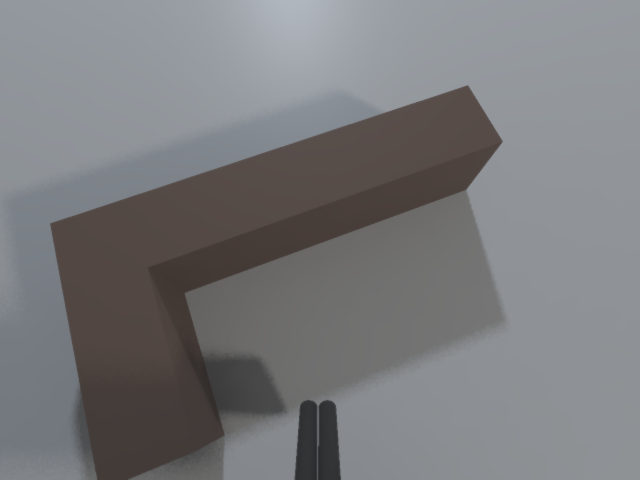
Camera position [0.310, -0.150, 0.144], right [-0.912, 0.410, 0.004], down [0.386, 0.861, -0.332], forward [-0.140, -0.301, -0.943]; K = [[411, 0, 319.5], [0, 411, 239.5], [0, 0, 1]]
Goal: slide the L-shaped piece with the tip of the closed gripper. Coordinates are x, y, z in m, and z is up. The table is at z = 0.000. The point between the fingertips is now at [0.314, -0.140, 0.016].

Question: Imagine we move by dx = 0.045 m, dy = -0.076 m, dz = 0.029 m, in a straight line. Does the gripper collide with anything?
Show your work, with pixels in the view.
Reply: Path of the gripper's tip: [318, 423] to [41, 221]
Height above the table: 0.016 m to 0.045 m
After 0.040 m, a finger hits the L-shaped piece at [175, 379].
Answer: Yes.

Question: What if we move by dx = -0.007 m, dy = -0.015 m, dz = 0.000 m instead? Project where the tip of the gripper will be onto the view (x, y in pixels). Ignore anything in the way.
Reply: [320, 363]
